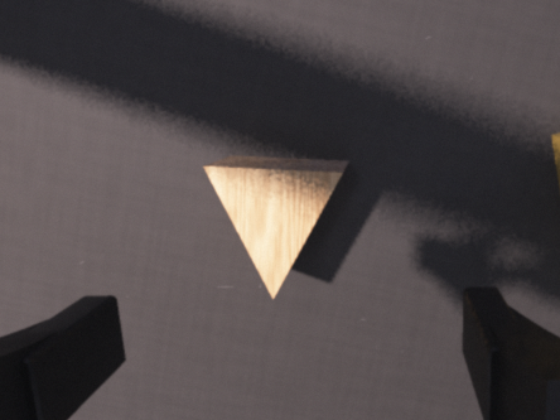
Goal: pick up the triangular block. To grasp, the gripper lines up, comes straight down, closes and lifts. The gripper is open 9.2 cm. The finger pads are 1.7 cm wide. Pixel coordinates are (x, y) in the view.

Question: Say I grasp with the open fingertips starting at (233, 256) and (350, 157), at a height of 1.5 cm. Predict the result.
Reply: It's held firmly, and lifts cleanly.
